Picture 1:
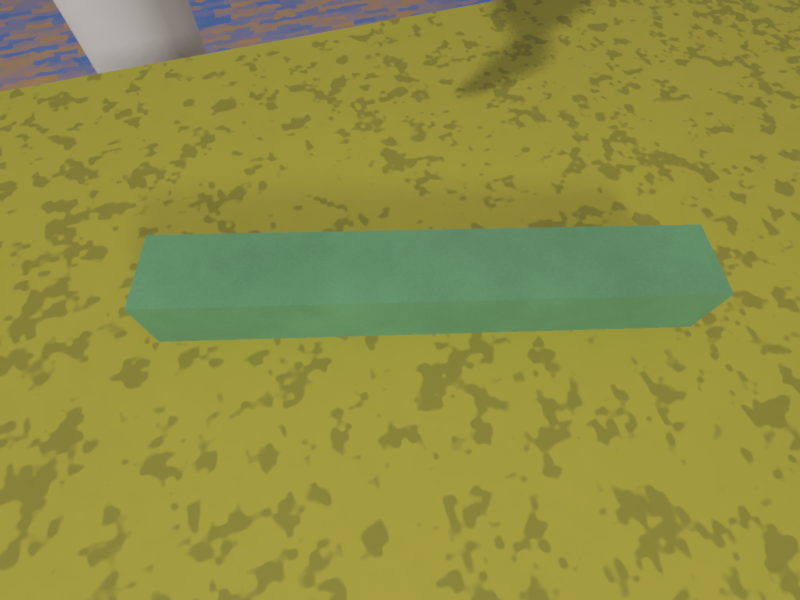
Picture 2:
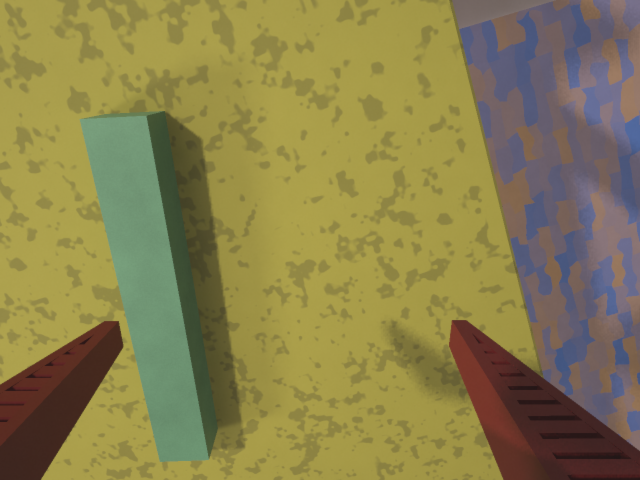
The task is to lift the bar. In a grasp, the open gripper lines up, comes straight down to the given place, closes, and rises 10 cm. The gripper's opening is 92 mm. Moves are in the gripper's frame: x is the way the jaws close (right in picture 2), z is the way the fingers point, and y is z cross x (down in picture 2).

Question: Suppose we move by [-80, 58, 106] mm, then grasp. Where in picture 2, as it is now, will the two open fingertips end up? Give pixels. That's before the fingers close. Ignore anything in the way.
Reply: [74, 317] and [241, 317]

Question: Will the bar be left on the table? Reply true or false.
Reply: true

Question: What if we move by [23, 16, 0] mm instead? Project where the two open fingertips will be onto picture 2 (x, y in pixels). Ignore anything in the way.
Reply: [208, 381] and [523, 380]

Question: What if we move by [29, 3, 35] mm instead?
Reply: [246, 287] and [505, 286]
